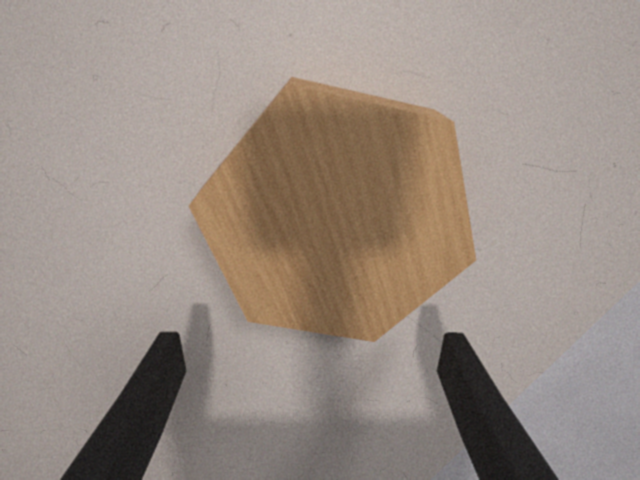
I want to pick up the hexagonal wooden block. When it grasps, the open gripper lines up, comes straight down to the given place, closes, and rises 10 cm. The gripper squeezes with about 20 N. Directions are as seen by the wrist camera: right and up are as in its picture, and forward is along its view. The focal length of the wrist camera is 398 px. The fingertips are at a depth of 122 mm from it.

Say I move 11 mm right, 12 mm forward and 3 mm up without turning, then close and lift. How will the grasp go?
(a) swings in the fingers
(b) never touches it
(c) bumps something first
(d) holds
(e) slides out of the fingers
b
